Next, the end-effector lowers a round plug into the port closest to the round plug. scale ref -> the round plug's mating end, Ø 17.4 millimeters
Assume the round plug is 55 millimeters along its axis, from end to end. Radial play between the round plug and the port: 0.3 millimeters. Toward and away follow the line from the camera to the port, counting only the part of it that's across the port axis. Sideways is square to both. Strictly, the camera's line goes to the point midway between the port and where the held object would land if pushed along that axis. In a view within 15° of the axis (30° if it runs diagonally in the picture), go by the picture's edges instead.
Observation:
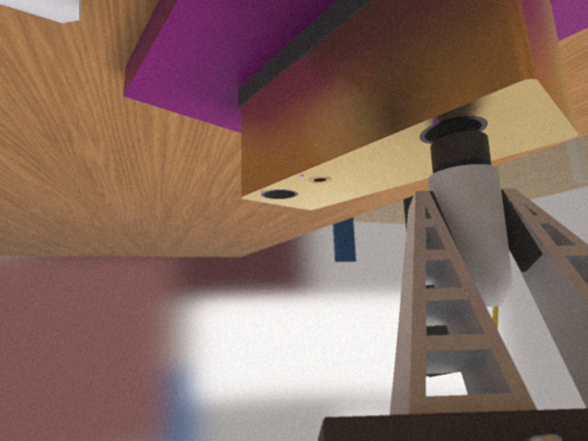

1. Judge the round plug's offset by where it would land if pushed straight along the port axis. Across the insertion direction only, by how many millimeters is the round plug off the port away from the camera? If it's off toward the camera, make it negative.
-2.9 mm
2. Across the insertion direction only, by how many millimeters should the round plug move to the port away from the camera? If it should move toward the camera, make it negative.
+2.9 mm
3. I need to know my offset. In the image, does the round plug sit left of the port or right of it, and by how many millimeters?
Right of it, 1.3 mm
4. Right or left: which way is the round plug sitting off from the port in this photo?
right
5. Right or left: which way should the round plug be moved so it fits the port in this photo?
left
